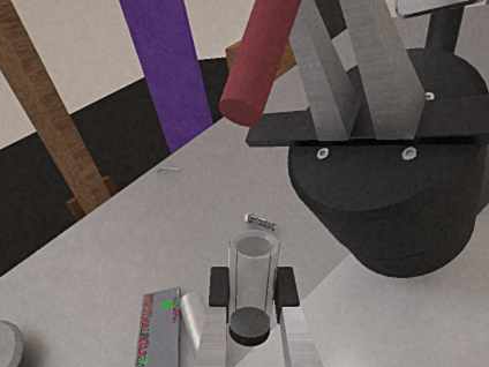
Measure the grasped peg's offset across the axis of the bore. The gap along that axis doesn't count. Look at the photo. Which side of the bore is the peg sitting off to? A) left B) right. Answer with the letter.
A

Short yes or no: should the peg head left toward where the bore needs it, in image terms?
No

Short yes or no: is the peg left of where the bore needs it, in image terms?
Yes

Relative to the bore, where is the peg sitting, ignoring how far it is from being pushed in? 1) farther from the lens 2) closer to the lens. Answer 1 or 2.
1

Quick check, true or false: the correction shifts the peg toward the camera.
True

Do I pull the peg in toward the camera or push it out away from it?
Pull it in toward the camera, 2 mm.

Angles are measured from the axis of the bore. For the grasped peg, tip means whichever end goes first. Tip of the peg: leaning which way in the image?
Left

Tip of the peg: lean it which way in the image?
Right

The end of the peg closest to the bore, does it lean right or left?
It leans left.

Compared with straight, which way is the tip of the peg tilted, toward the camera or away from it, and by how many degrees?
Toward the camera, 44.7°

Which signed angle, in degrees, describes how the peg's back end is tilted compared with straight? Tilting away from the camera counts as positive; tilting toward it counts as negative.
+44.7°

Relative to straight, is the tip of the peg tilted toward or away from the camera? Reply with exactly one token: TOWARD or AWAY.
TOWARD
